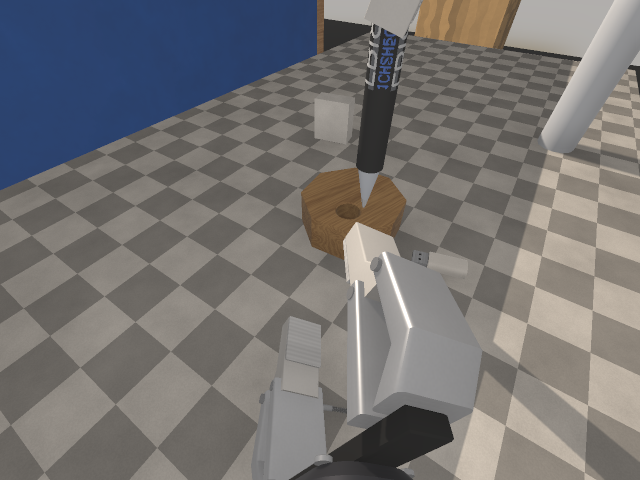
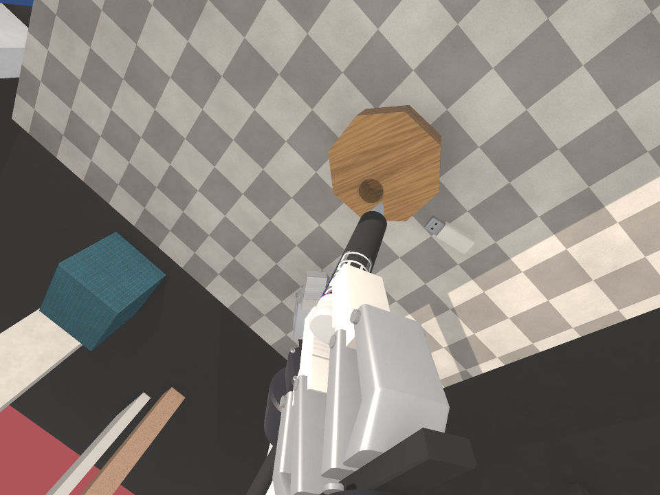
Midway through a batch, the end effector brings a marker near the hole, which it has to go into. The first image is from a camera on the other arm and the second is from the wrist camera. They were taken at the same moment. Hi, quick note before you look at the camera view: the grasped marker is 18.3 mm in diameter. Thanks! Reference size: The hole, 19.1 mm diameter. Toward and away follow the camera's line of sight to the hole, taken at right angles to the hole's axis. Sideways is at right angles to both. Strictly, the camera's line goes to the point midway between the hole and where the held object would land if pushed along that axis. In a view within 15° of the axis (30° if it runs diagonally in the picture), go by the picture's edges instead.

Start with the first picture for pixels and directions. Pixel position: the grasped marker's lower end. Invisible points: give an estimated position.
(363,206)
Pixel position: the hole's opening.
(348,210)
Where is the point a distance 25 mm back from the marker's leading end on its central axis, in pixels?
(367,179)
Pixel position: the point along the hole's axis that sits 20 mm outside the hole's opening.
(350,189)
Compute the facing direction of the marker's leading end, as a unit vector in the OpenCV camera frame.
[-0.01, 0.70, 0.72]
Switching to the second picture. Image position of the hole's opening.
(370,191)
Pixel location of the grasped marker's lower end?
(381,202)
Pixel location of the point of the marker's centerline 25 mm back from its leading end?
(376,216)
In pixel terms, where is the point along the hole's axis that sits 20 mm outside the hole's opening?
(365,201)
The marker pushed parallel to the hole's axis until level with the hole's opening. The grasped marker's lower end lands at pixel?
(383,199)
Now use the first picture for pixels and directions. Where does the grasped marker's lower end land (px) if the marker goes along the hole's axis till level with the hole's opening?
(362,213)
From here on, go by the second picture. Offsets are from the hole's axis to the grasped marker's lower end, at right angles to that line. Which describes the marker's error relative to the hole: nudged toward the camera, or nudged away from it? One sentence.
It's nudged away from the camera.
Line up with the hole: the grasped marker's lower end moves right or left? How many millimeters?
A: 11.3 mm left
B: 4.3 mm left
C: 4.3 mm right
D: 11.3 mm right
A
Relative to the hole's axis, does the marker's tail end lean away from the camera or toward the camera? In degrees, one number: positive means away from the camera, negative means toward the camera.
0
